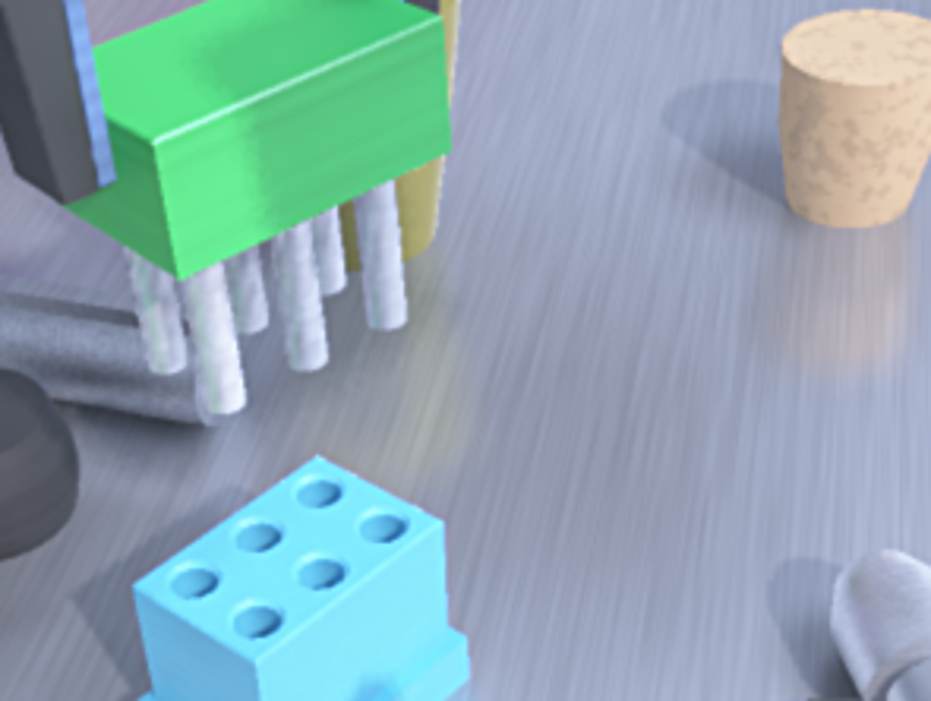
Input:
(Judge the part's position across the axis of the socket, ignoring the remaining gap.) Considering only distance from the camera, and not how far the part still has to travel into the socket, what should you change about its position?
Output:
Move it farther from the camera

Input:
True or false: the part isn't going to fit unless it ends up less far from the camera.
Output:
False

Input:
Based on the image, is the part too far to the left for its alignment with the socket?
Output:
No

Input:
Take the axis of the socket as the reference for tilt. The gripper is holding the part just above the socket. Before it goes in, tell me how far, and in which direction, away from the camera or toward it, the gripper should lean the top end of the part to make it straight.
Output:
2 degrees, toward the camera

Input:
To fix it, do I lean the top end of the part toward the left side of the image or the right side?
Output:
Right side

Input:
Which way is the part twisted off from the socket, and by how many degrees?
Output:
Clockwise, 9°
